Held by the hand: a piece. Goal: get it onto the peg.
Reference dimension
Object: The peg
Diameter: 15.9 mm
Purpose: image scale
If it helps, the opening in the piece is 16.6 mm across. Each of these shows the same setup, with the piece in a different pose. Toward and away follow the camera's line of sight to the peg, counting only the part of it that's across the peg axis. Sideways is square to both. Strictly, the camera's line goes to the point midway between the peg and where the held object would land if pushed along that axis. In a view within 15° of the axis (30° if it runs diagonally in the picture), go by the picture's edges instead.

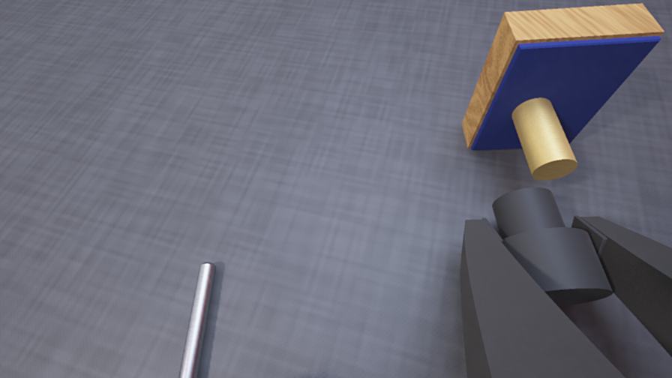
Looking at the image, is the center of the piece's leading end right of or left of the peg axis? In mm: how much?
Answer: 14.7 mm left
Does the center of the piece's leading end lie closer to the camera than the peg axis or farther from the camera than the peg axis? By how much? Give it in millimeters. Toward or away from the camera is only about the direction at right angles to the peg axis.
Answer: 2.7 mm farther
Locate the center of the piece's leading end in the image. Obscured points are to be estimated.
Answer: (521, 200)
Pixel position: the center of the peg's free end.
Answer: (554, 170)
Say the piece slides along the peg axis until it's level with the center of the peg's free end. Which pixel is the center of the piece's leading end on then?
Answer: (515, 183)

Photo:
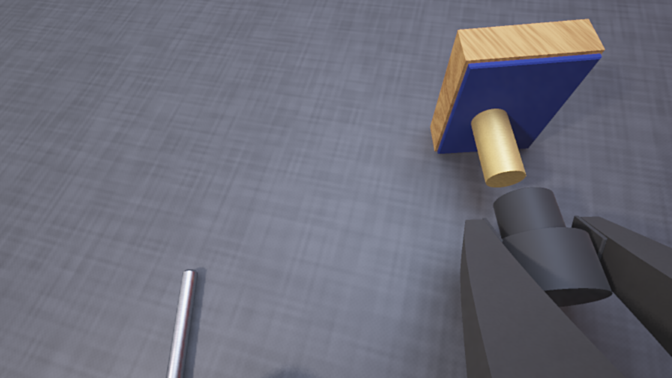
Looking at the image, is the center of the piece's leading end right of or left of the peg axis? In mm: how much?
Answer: 3.9 mm right
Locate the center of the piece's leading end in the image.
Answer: (522, 200)
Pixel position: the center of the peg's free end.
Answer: (505, 179)
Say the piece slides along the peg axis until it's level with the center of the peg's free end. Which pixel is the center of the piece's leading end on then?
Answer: (515, 179)

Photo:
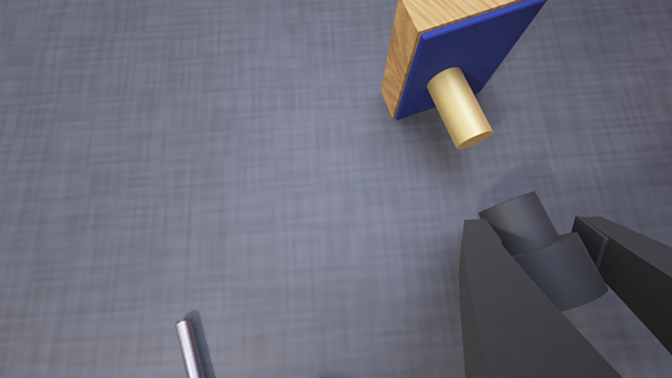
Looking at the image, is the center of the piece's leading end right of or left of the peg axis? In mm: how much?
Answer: 0.0 mm
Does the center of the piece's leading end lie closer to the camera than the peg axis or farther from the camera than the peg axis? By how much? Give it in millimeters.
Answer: 0.0 mm
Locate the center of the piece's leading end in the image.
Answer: (505, 202)
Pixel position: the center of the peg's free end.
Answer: (474, 140)
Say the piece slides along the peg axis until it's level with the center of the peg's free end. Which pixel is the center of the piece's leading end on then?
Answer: (474, 140)

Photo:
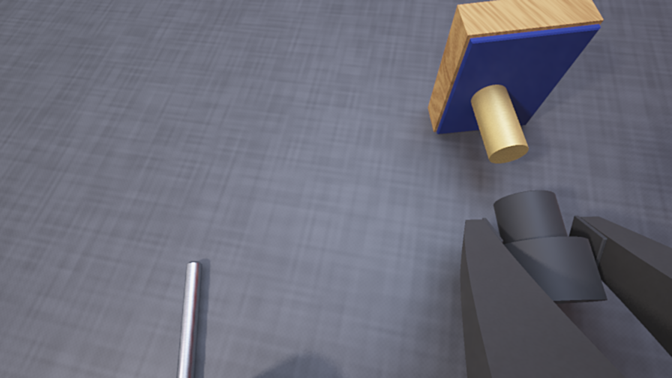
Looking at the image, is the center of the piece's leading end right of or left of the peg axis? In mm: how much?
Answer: 0.3 mm left
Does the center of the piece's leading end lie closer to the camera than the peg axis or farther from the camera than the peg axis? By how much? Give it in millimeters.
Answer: 1.7 mm farther
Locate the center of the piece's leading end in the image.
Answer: (523, 200)
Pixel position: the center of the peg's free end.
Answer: (508, 154)
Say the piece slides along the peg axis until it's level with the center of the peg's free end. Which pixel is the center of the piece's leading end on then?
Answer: (508, 156)

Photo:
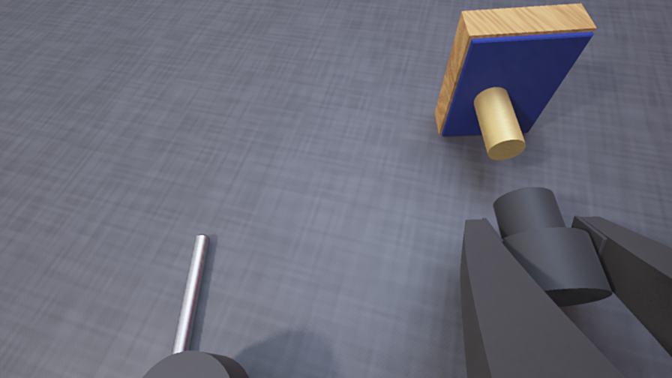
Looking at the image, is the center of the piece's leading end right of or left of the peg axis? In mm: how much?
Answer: 0.0 mm
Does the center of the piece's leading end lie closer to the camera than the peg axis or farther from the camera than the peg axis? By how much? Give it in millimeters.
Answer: 0.0 mm
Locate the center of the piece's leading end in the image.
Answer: (522, 200)
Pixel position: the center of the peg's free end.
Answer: (506, 150)
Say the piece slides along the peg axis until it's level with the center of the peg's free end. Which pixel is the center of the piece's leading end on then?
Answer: (506, 150)

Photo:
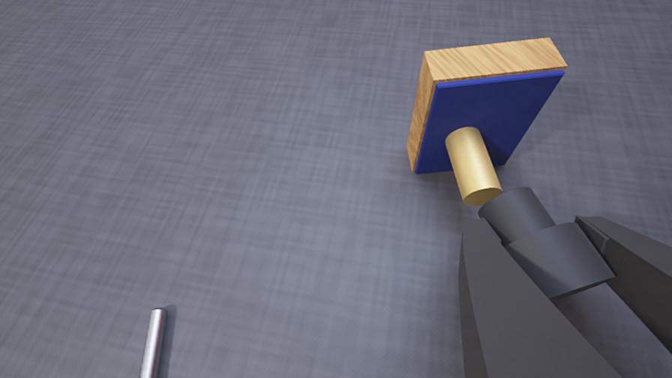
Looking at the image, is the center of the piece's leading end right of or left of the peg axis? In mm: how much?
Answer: 7.2 mm right
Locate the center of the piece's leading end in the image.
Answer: (503, 201)
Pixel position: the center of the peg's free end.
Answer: (482, 197)
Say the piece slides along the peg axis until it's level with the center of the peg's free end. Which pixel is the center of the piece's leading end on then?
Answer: (501, 195)
